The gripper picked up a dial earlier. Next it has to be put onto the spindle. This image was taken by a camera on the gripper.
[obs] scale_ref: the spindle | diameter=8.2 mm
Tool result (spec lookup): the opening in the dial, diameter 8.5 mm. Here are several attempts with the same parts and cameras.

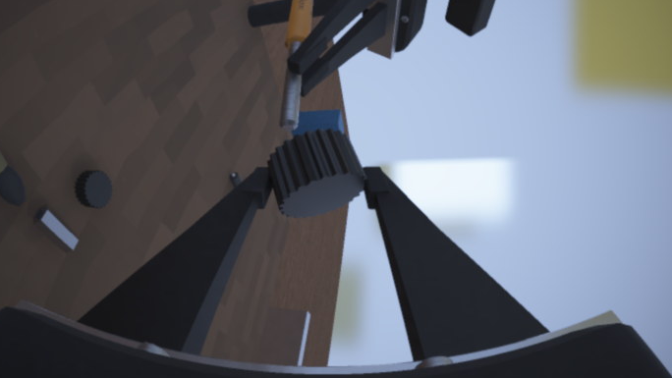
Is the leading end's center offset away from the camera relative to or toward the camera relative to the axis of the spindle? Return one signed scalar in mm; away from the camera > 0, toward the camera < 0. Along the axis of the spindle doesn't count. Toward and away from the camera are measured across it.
-3.4
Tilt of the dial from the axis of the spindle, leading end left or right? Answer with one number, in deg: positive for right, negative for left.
-19
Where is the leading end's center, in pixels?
(309, 156)
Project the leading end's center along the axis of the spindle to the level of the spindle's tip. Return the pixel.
(310, 124)
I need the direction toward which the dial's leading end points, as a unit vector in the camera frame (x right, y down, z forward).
[-0.33, -0.81, 0.49]

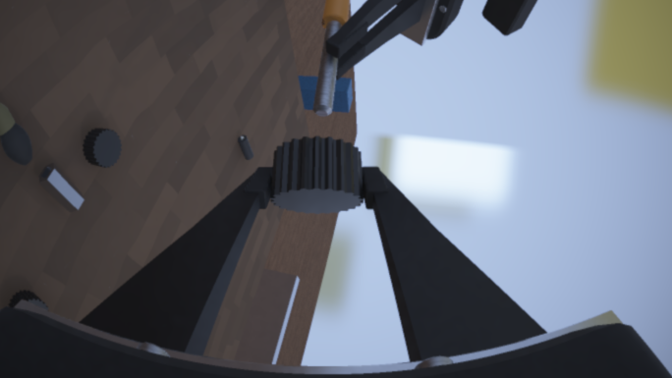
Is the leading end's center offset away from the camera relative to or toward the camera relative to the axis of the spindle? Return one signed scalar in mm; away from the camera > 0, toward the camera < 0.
1.6
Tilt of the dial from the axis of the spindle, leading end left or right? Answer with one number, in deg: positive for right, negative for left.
-6
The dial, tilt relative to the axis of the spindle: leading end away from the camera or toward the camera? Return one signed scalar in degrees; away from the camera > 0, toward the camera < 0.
1
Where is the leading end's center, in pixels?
(317, 156)
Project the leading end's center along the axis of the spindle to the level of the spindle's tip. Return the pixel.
(322, 115)
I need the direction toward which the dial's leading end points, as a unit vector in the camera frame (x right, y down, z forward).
[-0.01, -0.91, 0.42]

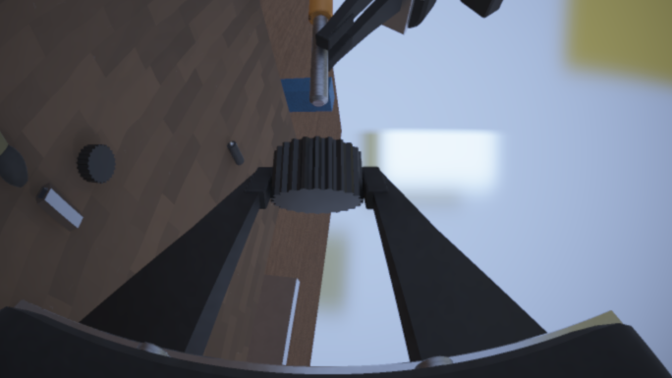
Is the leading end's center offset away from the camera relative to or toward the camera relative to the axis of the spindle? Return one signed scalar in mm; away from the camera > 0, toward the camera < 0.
0.0
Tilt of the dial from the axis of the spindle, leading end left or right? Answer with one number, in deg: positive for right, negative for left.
0
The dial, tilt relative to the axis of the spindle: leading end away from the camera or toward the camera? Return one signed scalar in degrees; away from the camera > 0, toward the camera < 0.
0
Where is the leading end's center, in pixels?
(317, 156)
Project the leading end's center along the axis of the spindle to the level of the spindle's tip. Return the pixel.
(318, 103)
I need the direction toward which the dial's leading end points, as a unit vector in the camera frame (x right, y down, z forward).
[-0.01, -0.91, 0.42]
